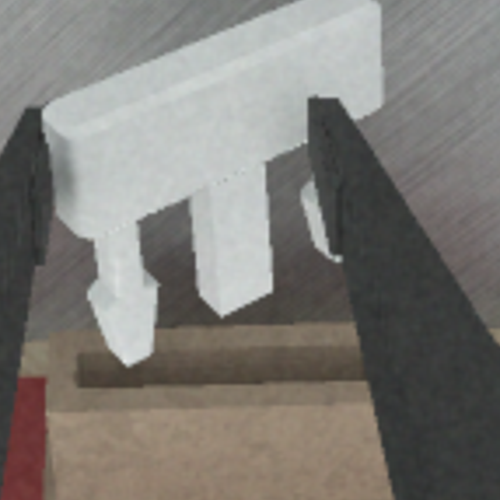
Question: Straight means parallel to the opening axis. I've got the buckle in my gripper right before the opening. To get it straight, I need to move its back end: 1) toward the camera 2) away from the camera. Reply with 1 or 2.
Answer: 1
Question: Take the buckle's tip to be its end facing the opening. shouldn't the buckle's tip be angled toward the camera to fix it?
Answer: no
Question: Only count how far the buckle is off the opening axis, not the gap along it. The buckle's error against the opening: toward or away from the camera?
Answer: Toward
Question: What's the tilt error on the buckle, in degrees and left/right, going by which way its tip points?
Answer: 3° right
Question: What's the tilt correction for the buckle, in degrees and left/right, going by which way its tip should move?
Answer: 3° left
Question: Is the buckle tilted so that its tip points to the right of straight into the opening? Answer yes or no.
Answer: yes
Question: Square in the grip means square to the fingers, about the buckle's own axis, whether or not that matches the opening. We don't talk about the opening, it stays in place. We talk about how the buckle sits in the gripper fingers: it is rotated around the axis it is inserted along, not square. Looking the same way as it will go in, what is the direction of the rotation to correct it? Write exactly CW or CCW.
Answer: CW
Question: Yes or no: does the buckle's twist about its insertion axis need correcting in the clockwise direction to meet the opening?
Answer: Yes
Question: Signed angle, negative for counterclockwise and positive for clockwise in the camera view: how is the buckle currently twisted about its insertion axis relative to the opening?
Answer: -32°
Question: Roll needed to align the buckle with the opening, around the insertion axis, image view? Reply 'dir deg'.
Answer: cw 32
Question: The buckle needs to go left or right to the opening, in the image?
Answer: Left
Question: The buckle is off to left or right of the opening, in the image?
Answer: Right
